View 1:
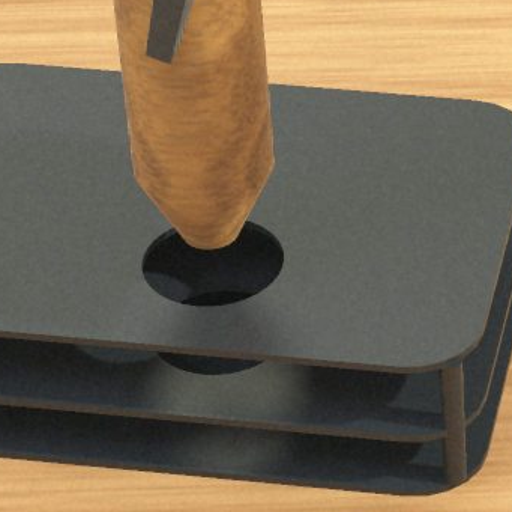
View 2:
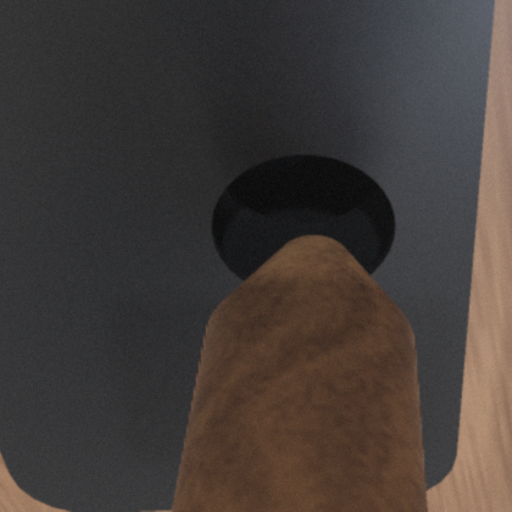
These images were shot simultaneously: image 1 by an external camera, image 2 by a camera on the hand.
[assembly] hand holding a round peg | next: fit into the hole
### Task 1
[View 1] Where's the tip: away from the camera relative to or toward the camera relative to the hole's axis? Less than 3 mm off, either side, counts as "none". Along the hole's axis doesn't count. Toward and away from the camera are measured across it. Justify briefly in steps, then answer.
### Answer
View 1: tip at (211, 233), hole at (213, 261)
View 2: tip at (314, 263), hole at (303, 230)
Let g be the gap along the axis, d the offset away from view 1's camera, and s the offset to the right in view 1
s ≈ 0.2 mm
In view 1 it looks 6.0 mm out along the axis: 0.78 g + 0.62 d = 6.0
In view 2 it looks 1.7 mm across the axis (right is positive): -0.94 d - 0.34 s = 1.7
Solving: g = 9.2 mm, d = -1.9 mm
=> none
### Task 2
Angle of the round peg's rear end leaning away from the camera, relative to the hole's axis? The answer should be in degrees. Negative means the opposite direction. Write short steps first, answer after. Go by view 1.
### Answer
Tip at (211, 233)
50 mm back along its center line: (191, 35)
If it were straight, that would be at (192, 44)
The difference has a component of 8.5 px away from the camera
At about 2.74 px/mm, that's 8.5 / 2.74 = 3.1 mm
Its rear end leans asin(3.1 / 50) = 4° that way, so its tip points toward the camera
=> 4
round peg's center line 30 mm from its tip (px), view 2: (305, 417)
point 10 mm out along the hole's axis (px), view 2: (304, 270)
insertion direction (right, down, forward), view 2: [-0.01, -0.60, 0.80]
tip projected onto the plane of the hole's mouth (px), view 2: (313, 227)
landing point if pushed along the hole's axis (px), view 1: (214, 266)
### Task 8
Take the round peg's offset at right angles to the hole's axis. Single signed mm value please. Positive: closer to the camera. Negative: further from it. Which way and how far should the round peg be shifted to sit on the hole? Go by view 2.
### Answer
-0.8
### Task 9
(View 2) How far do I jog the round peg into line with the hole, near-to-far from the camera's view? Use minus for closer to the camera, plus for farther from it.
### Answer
+0.8 mm
